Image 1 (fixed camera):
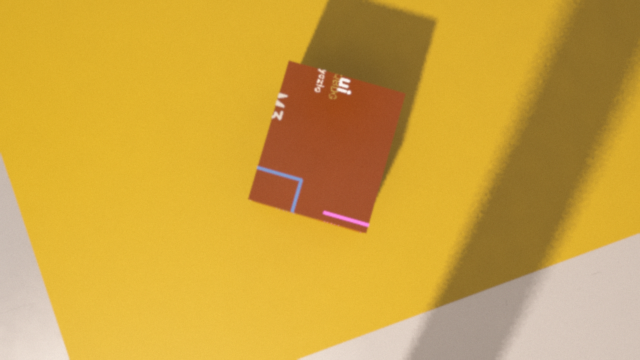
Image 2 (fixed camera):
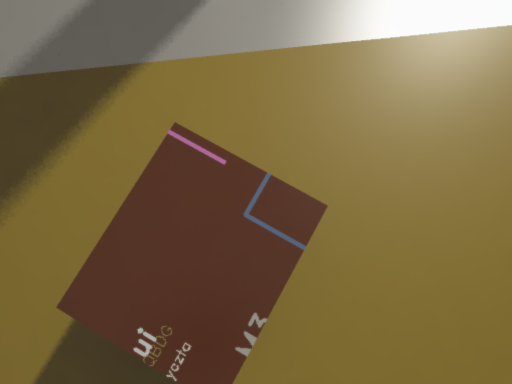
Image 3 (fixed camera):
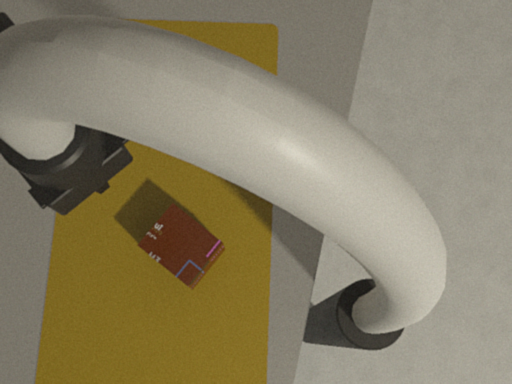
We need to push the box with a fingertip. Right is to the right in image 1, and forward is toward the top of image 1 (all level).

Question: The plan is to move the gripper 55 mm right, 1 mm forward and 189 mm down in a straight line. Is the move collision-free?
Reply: Yes
